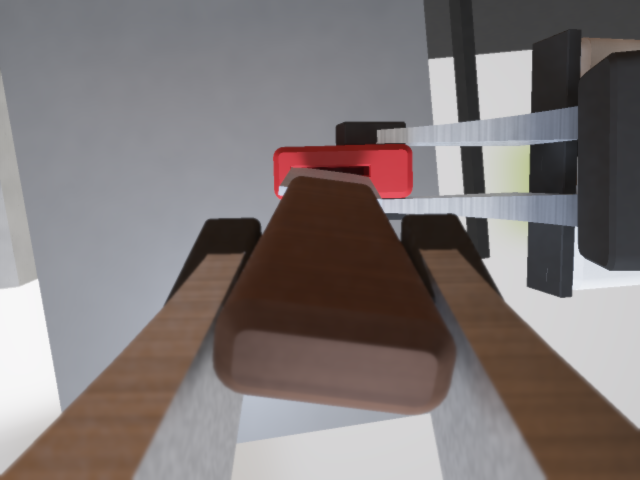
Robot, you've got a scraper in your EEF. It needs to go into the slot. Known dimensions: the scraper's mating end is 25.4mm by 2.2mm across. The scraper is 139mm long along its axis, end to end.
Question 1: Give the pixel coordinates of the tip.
[329, 172]

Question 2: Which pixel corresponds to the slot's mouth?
[330, 171]

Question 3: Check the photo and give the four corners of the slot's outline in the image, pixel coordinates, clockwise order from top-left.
[291, 167], [369, 165], [369, 175], [291, 177]

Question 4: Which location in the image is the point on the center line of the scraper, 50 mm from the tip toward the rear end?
[330, 196]

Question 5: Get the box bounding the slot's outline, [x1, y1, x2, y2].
[291, 165, 369, 177]

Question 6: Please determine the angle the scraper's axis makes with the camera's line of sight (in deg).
6.6°

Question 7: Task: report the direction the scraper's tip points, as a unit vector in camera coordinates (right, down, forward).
[0.02, -0.24, 0.97]

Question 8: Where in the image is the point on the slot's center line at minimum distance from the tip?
[330, 171]

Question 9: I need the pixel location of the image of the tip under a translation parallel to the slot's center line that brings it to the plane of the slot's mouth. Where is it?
[329, 172]

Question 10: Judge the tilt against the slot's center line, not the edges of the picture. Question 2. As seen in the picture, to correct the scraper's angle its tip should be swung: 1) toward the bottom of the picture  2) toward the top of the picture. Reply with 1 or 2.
1

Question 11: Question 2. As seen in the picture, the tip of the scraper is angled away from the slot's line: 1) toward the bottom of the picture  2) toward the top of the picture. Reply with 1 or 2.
2

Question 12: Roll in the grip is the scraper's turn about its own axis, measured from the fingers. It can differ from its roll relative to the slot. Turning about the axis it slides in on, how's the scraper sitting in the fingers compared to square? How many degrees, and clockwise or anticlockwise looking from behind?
8.8 degrees clockwise

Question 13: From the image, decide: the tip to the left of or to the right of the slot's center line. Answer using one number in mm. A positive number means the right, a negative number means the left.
-0.2

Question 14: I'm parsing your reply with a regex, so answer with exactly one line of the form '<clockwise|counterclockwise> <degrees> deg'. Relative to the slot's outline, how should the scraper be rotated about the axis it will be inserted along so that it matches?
counterclockwise 8.8 deg
